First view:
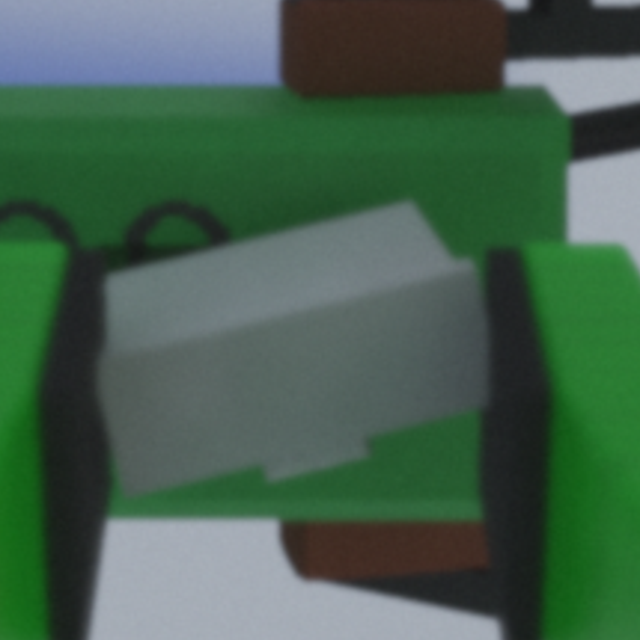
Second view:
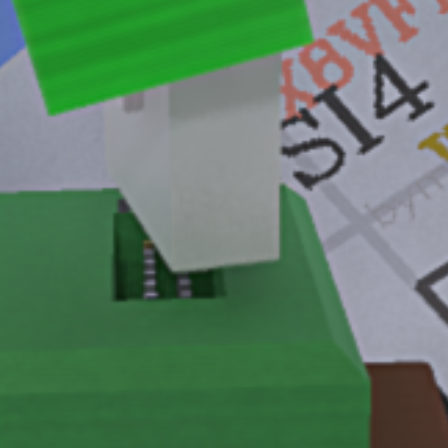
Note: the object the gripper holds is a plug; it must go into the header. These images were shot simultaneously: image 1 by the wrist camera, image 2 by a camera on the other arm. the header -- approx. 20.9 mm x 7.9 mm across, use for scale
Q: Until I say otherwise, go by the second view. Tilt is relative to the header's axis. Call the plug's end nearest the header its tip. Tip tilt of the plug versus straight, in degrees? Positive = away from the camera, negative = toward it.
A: +5°
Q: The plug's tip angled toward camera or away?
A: away
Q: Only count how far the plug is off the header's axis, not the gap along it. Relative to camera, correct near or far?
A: Far
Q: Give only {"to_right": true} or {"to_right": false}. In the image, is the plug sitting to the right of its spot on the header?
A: {"to_right": true}
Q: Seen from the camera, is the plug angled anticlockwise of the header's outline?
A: Yes
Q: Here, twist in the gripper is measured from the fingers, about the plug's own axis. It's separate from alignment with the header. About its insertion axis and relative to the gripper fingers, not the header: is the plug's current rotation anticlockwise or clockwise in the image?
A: anticlockwise
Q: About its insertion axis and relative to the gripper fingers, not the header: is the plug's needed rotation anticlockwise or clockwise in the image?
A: clockwise
